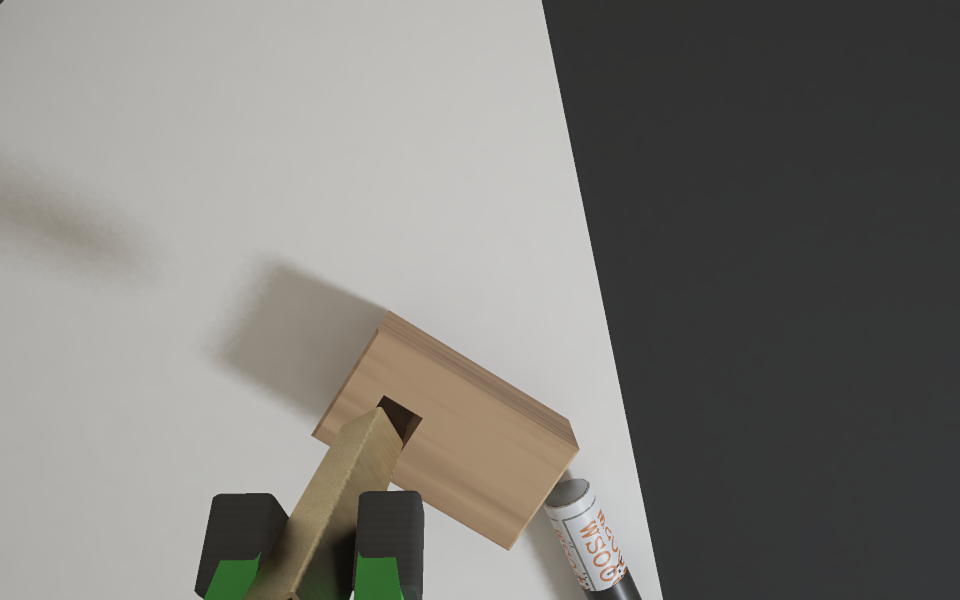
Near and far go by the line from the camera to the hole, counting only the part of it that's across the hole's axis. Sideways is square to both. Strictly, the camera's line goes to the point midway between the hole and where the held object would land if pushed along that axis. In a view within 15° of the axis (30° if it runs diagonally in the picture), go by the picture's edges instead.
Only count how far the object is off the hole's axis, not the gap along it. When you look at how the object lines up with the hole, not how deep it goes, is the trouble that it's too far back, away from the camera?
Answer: No
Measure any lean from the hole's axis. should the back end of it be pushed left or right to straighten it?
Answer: right
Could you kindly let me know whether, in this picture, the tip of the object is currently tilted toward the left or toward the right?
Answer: The tip is tilted toward the right.
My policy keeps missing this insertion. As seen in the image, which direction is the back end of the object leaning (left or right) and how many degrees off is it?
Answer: Left, 2 degrees
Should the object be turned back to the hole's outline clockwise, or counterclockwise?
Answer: counterclockwise
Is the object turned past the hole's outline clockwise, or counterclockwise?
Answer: clockwise
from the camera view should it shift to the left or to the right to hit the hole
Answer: to the right
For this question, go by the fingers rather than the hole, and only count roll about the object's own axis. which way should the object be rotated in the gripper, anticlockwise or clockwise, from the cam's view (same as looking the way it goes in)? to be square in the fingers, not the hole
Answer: clockwise
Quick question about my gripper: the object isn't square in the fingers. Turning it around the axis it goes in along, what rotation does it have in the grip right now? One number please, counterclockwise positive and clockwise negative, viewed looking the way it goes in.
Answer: 28°
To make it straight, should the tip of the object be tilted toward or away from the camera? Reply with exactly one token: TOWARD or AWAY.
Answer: AWAY
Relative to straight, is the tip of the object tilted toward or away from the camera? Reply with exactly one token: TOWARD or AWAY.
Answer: TOWARD
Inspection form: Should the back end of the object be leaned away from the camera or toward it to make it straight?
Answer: The back end should be leaned 3° toward the camera.
